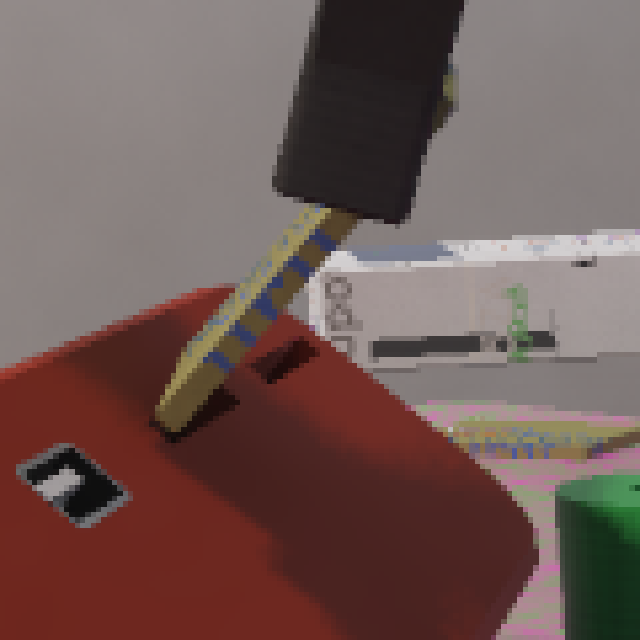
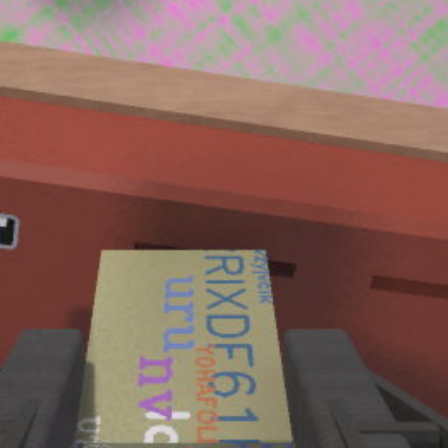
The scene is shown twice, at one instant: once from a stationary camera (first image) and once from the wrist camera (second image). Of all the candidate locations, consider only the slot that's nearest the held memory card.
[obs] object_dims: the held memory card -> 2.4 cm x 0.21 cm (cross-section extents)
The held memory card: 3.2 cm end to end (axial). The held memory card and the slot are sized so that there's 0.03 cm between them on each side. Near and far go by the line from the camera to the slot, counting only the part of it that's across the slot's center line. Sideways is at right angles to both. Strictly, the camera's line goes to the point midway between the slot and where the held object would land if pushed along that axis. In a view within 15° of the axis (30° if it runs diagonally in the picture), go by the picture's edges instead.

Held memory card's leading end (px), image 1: [180, 389]
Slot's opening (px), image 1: [196, 411]
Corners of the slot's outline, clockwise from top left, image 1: [145, 422], [216, 381], [242, 402], [173, 445]
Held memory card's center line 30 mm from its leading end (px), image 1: [430, 98]
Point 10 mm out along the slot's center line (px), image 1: [271, 315]
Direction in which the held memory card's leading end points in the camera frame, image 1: [-0.60, 0.77, 0.22]
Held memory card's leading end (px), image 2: [183, 255]
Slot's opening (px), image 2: [215, 260]
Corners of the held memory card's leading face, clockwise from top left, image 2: [101, 249], [265, 249], [264, 260], [102, 260]
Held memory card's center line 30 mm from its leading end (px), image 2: [183, 432]
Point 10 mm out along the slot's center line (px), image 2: [217, 306]
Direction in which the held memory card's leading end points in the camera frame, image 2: [0.00, -0.43, 0.90]
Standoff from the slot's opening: 1.8 mm
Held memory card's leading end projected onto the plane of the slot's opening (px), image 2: [183, 247]
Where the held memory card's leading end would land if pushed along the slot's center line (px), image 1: [166, 407]
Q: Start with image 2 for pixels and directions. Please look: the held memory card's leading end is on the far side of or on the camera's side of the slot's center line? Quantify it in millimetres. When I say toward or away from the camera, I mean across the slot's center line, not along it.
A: Camera's side, 2.5 mm
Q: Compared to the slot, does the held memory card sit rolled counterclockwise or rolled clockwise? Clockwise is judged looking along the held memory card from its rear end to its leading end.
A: Counterclockwise
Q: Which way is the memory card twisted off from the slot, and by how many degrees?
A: Counterclockwise, 9.3°
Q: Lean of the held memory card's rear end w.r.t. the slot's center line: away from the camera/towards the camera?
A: Away
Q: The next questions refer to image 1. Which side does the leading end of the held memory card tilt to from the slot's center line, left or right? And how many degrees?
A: Left, 2.5°
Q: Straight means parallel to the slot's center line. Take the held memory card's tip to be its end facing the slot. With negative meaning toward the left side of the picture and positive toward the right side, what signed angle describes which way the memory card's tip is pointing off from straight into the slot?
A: -2.5°
